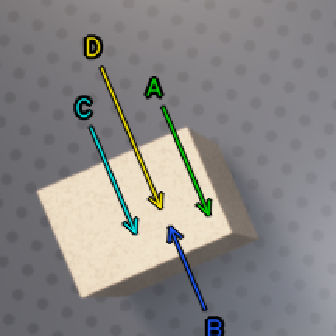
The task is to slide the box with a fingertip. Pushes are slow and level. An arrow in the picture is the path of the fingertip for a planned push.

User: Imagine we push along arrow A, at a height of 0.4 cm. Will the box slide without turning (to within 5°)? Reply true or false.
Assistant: false

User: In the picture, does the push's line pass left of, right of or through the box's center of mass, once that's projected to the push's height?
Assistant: Right of it

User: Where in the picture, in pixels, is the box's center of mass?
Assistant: [154, 216]
